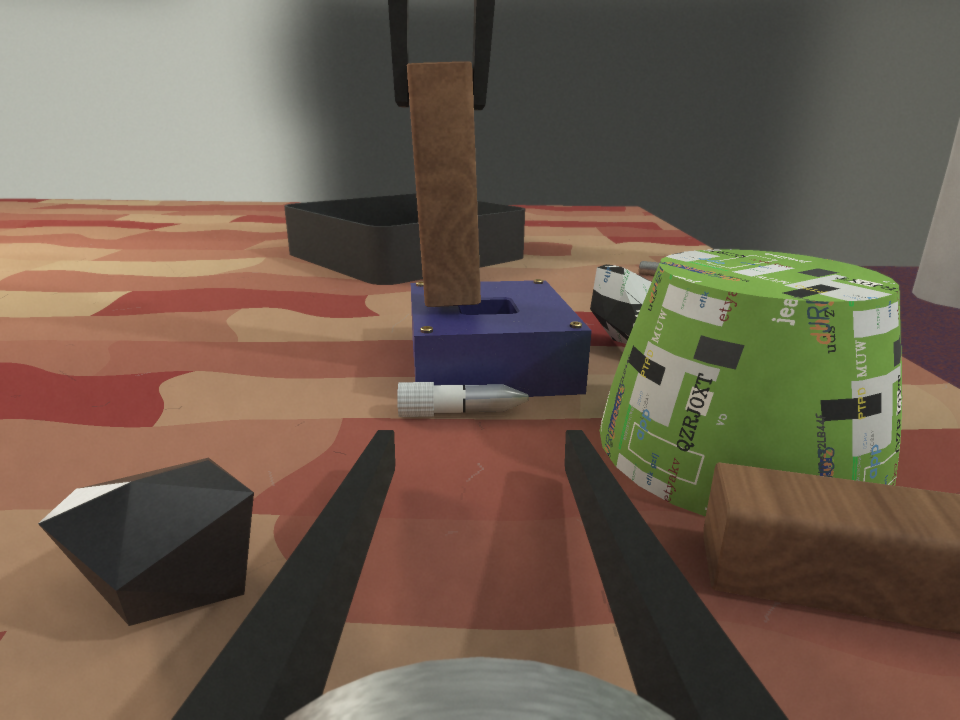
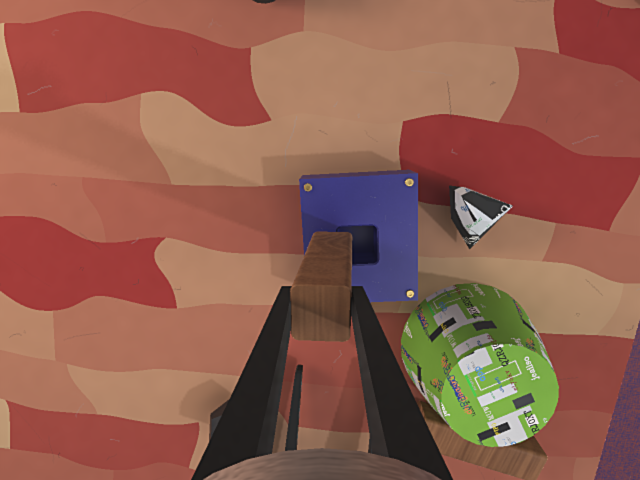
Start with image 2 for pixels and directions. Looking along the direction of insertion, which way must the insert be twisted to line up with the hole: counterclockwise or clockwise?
counterclockwise
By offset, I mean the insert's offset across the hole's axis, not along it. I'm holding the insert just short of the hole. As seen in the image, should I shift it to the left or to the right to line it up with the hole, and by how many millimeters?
To the right, 17 mm
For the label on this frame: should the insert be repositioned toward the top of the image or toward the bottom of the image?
Top
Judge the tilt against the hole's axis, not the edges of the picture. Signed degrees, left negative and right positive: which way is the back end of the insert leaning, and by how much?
-3°
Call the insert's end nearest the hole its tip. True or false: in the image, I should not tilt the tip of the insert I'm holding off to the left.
False
